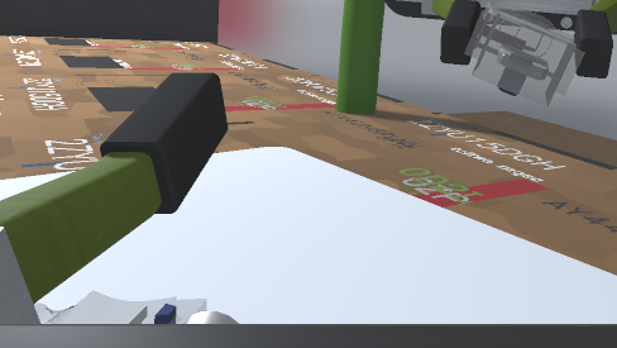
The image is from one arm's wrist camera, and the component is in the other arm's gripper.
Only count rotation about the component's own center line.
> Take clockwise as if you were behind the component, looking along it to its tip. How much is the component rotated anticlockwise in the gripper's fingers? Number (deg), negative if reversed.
+18

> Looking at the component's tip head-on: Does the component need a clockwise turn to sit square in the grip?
No

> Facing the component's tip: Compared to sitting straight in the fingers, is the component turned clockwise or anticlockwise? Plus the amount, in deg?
18° clockwise
